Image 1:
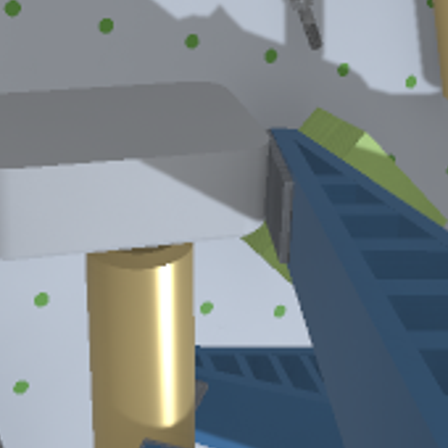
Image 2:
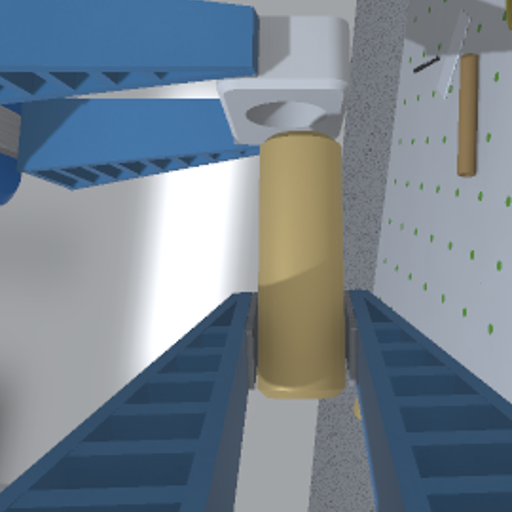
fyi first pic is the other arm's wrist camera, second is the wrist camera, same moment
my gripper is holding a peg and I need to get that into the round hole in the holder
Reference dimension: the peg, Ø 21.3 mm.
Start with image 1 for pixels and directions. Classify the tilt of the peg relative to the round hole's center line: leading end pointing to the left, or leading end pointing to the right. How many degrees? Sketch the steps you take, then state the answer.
Leading end at [138, 229]
30 mm back along its center line: [142, 360]
If it were straight, that would be at [136, 360]
The difference has a component of 5.8 px to the right
At about 4.91 px/mm, that's 5.8 / 4.91 = 1.2 mm
Its rear end leans asin(1.2 / 30) = 2° that way, so its leading end points to the left
Answer: Left, 2 degrees

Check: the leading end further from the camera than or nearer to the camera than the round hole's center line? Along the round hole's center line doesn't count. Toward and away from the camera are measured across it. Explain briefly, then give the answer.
Image 1: leading end at [138, 229], round hole at [134, 203]
Image 2: leading end at [300, 141], round hole at [286, 115]
Let g be the gap along the axis, d the offset away from image 1's camera, and s the offset to the right in image 1
s ≈ 1.0 mm
In image 1 it looks 4.8 mm out along the axis: 0.87 g - 0.48 d = 4.8
In image 2 it looks 3.6 mm across the axis (right is positive): 0.97 d - 0.24 s = 3.6
Solving: g = 7.7 mm, d = 4.0 mm
Answer: Further

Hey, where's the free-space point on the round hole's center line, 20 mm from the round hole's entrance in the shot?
[132, 296]

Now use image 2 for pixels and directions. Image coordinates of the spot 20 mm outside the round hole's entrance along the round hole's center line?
[287, 189]

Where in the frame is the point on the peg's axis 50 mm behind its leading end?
[301, 337]

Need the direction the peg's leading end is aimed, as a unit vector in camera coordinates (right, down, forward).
[-0.01, -0.98, 0.20]

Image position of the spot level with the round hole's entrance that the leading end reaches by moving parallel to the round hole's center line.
[300, 113]

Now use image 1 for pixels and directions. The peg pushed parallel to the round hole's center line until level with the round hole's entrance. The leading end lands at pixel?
[139, 193]

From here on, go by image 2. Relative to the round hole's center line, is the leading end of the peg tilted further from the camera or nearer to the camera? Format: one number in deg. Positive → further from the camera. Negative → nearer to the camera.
+2

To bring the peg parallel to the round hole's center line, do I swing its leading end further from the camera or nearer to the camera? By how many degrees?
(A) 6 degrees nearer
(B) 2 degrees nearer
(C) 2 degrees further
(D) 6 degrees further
B

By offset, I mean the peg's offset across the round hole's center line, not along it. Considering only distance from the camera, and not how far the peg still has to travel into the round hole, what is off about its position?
It is too close to the camera

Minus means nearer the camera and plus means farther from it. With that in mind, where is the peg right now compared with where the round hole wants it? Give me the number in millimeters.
-1.9 mm
